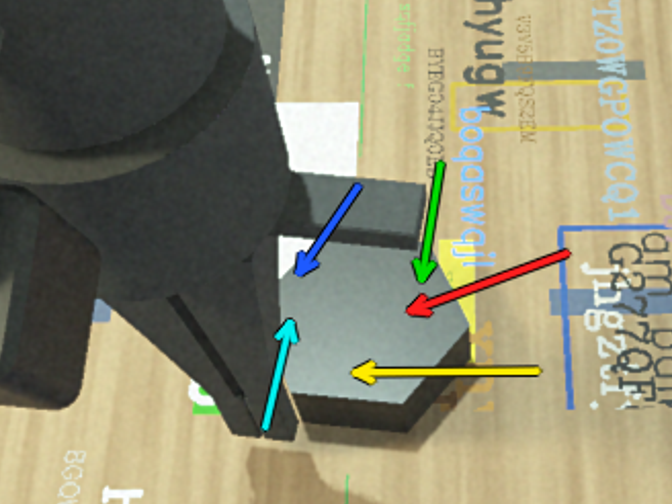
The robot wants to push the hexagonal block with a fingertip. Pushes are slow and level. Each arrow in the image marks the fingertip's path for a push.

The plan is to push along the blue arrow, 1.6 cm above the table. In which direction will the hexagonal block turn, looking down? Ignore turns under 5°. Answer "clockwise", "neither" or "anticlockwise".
anticlockwise
